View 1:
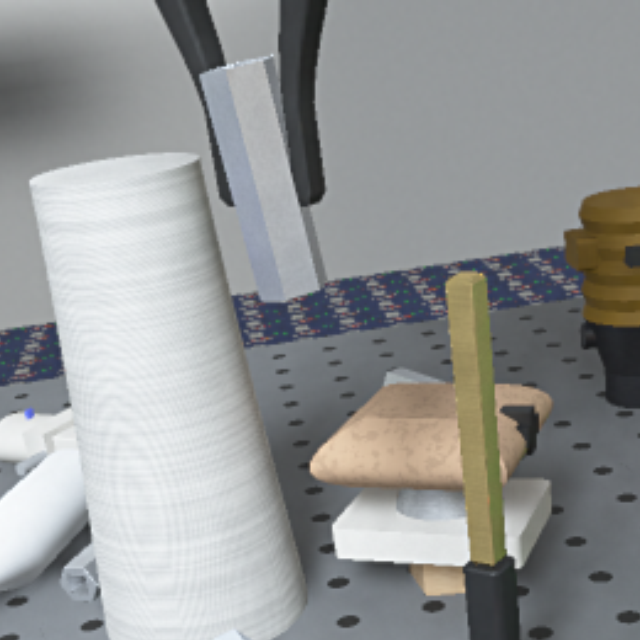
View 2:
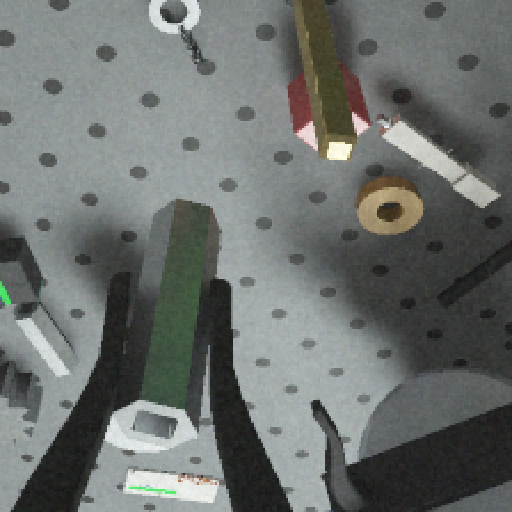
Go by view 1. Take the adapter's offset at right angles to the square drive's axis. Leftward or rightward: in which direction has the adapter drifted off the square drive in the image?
Leftward

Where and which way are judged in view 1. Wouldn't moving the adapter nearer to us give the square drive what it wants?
No

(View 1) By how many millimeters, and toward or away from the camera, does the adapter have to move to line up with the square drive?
1.9 mm away from the camera.

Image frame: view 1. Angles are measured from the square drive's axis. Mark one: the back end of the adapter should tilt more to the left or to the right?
right

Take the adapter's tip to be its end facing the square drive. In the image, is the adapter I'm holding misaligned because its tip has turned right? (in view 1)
Yes
